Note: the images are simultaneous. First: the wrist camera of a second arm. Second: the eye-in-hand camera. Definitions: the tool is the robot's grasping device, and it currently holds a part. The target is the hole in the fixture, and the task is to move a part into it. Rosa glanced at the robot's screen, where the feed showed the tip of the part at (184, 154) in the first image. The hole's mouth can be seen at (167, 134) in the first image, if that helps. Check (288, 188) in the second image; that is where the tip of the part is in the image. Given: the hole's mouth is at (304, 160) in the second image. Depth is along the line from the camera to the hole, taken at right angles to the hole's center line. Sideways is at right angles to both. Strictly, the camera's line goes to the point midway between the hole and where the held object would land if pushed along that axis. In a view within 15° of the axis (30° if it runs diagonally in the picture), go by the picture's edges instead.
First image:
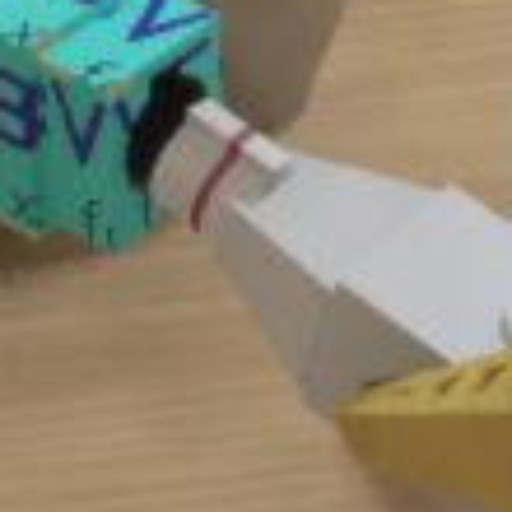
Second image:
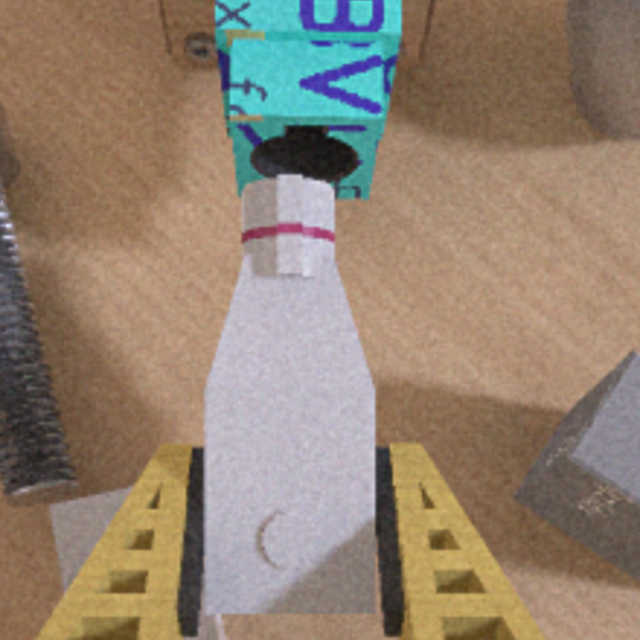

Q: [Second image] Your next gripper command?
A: Tilt the part's rear end 14° towards the camera, pivoting on its tip. Move the part 2 mm right. Then guide it straight in.
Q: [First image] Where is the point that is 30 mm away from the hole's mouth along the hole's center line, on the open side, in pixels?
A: (386, 242)
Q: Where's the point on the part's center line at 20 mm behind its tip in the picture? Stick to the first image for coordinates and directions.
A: (327, 257)
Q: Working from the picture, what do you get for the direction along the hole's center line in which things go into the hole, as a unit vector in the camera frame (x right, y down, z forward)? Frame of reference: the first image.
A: [-0.78, -0.32, 0.54]
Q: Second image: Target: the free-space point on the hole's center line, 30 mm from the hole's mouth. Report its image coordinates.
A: (299, 383)
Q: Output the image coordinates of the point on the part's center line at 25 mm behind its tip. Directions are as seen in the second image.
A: (288, 383)
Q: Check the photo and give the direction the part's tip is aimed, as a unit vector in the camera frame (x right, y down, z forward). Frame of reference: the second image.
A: [0.00, -1.00, -0.01]
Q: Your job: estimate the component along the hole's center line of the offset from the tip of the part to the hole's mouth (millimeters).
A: 4 mm
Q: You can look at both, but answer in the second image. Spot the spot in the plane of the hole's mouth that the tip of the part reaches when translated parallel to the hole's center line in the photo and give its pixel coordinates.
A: (289, 158)
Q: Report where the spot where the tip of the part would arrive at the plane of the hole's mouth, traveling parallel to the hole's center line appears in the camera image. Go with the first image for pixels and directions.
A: (155, 140)
